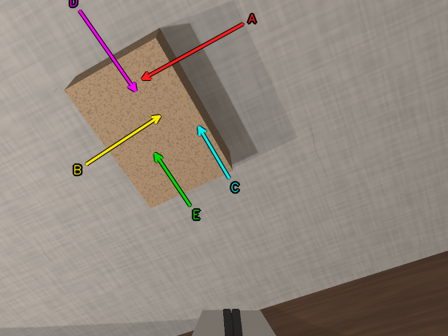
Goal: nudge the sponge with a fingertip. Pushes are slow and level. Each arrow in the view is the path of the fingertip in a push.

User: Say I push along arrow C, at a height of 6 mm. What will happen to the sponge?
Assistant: It slides, and turns counterclockwise by about 15° (seen from above).
